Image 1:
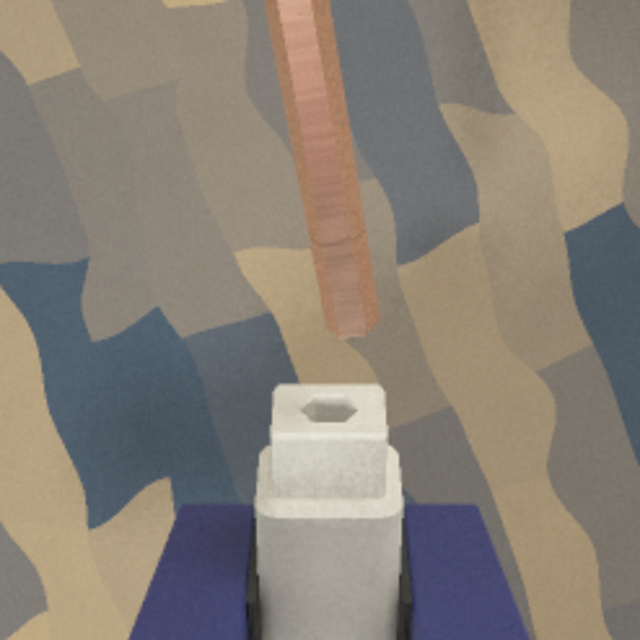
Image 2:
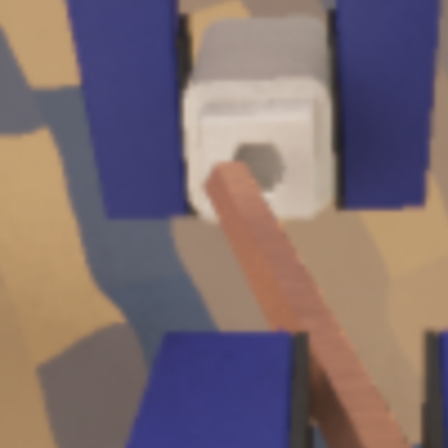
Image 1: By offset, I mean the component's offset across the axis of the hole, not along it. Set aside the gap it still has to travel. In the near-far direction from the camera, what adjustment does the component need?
Move it farther from the camera.

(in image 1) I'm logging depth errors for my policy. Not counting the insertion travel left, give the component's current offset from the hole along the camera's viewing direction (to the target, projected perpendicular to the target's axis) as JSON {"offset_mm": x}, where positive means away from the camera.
{"offset_mm": -0.8}

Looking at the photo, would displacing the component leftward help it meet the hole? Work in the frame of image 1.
Yes

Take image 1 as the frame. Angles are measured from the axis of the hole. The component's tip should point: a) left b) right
a

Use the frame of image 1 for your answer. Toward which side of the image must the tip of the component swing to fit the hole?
Left
